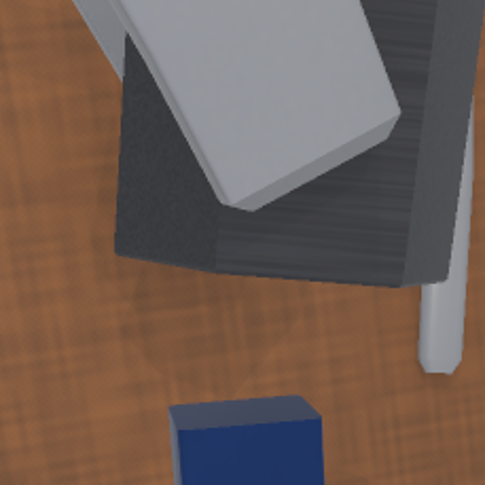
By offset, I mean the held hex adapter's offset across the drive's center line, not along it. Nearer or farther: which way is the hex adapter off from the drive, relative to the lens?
Nearer

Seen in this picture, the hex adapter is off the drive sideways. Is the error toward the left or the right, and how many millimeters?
Toward the right, 4 mm

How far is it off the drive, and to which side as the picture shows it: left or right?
4 mm to the right

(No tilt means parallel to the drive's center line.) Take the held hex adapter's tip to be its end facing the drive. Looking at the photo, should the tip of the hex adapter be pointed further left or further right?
It should be pointed further right.

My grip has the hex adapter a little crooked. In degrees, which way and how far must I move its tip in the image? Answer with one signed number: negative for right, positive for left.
-9°

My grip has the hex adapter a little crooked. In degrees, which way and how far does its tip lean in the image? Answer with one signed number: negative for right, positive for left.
9°
